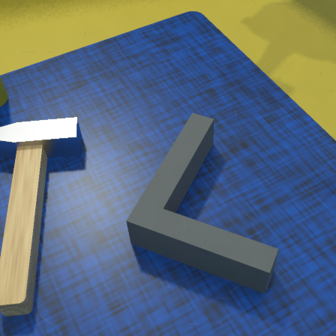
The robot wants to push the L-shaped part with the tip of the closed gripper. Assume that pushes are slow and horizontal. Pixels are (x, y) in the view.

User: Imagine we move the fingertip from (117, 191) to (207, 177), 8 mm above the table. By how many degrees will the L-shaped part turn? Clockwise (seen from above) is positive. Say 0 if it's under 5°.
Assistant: 31
